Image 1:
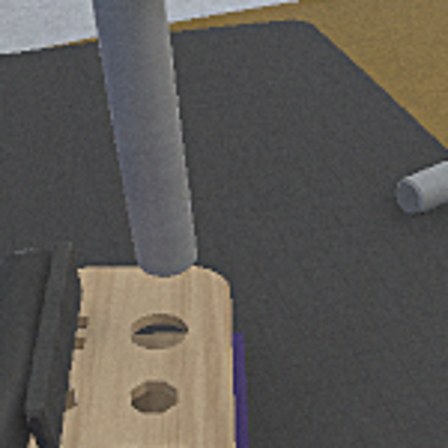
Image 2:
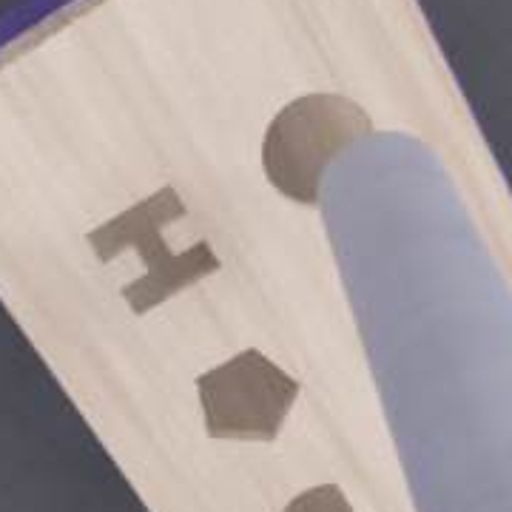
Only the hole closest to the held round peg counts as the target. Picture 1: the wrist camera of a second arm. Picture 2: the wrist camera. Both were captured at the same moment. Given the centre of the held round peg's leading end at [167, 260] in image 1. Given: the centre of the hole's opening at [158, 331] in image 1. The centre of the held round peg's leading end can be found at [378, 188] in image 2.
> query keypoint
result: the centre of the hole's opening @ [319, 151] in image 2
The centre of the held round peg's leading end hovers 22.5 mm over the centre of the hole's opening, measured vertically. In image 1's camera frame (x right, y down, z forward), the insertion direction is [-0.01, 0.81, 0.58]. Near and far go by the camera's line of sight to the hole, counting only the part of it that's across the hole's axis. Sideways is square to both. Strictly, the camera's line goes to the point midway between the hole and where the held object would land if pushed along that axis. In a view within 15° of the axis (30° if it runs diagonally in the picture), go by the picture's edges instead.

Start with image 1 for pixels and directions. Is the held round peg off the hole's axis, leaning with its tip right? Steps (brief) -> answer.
Tip at [167, 260]
50 mm back along its center line: [140, 82]
If it were straight, that would be at [156, 69]
The difference has a component of 17.1 px left
At about 4.64 px/mm, that's 17.1 / 4.64 = 3.7 mm
Its tail end leans asin(3.7 / 50) = 4° that way, so its tip points right
=> yes
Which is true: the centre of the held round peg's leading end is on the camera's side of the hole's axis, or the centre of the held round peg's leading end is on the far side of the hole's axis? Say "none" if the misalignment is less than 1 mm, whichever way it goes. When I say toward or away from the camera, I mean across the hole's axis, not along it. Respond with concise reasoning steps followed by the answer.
Image 1: tip at [167, 260], hole at [158, 331]
Image 2: tip at [378, 188], hole at [319, 151]
Let g be the gap along the axis, d the offset away from image 1's camera, and s the offset to the right in image 1
s ≈ 3.7 mm
In image 1 it looks 17.0 mm out along the axis: 0.8 g + 0.61 d - 0.01 s = 17.0
In image 2 it looks 7.1 mm out along the axis: 0.27 g - 0.96 d - 0.07 s = 7.1
Solving: g = 22.3 mm, d = -1.4 mm
=> camera's side
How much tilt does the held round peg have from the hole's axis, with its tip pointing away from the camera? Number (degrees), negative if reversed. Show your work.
If it were straight, the held round peg would be seen about 57° from end-on
It's seen about 50° from end-on
Its tail end leans 57 - 50 = 7° towards the camera, so its tip points away from the camera
=> 7
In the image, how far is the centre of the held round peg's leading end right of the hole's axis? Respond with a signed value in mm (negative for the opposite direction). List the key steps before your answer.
Tip at [167, 260], hole at [158, 331]
Gap along the axis ≈ 22.5 mm
Pushed straight in, it lands at [172, 333]
Its miss has a component of 14.2 px right
Scale that way ≈ 3.86 px/mm
Offset = 14.2 / 3.86 = 3.7 mm
=> 3.7
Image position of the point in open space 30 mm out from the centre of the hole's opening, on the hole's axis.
[150, 232]
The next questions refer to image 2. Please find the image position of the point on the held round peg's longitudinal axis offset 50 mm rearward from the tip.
[480, 423]
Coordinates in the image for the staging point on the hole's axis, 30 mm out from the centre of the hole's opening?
[355, 215]
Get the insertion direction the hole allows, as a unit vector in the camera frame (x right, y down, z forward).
[-0.01, -0.46, 0.89]
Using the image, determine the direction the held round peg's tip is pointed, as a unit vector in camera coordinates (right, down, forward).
[-0.02, -0.58, 0.82]
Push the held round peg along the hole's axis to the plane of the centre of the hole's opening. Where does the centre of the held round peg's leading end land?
[349, 143]
